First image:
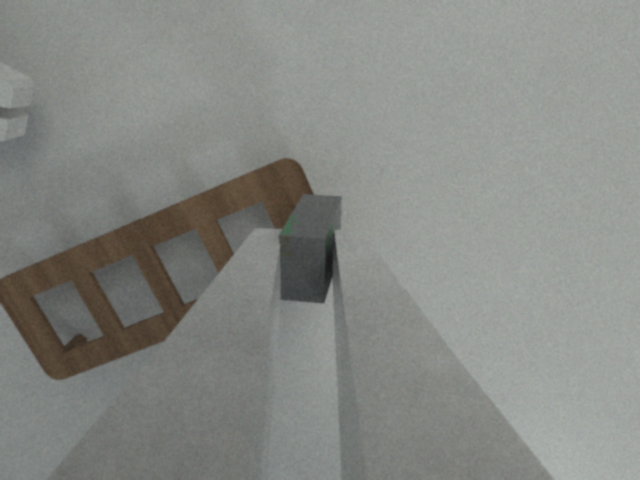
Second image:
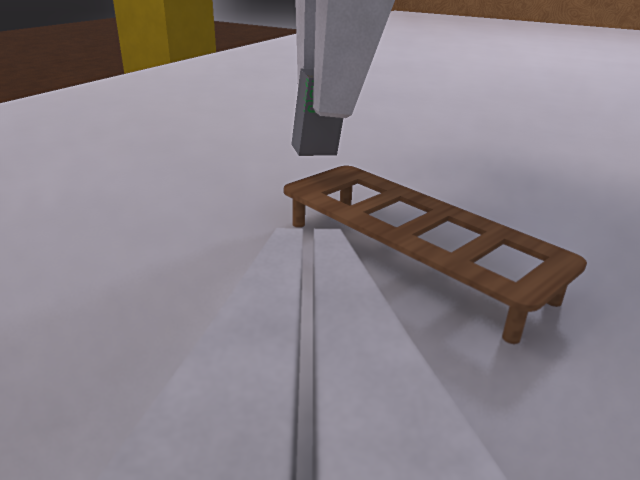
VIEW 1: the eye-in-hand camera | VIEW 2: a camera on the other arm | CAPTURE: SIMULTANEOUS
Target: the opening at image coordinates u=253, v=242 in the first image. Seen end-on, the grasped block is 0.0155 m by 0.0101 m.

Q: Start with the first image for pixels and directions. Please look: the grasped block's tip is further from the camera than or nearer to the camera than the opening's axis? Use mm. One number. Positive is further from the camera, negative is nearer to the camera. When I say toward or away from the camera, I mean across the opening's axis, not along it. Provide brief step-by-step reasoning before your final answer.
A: The first image: leading end at (322, 223), opening at (253, 242)
The second image: leading end at (314, 150), opening at (354, 191)
Let g be the gap along the axis, d the offset away from the first image's camera, and s the offset to the right in the first image
s ≈ 16.2 mm
In the first image it looks -12.8 mm out along the axis: 0.34 g + 0.93 d - 0.14 s = -12.8
In the second image it looks 15.1 mm out along the axis: 0.91 g + 0.04 d + 0.4 s = 15.1
Solving: g = 10.1 mm, d = -15.0 mm
Answer: -15.0
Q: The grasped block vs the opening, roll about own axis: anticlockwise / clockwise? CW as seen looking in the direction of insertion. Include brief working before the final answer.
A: Across its leading end, its midline runs from (303, 221) to (341, 224)
Matched to the opening, that would run from (305, 229) to (339, 216)
So it's rolled about 24° clockwise
Answer: Clockwise
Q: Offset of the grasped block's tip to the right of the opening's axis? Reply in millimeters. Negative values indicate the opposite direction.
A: 16.2
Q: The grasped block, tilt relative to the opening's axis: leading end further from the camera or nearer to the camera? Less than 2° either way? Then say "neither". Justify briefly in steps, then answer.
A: If it were straight, the grasped block would be seen about 16° from end-on
It's seen about 22° from end-on
Its rear end leans 22 - 16 = 6° further from the camera, so its leading end points nearer to the camera
Answer: Nearer
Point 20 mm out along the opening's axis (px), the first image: (241, 266)
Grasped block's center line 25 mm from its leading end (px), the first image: (305, 261)
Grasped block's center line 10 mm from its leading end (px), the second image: (317, 125)
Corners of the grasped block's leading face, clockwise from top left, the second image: (291, 144), (328, 144), (336, 155), (298, 156)
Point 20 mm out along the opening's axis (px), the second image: (357, 139)
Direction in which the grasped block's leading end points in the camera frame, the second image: [-0.14, 0.82, 0.55]
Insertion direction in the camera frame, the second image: [-0.03, 0.87, 0.49]
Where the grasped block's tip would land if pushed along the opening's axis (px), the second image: (313, 174)
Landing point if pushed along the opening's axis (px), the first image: (323, 213)
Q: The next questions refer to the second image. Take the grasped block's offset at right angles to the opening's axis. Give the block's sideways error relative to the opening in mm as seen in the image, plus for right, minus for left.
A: -15.9 mm
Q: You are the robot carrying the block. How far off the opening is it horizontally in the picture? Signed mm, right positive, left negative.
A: -15.9 mm
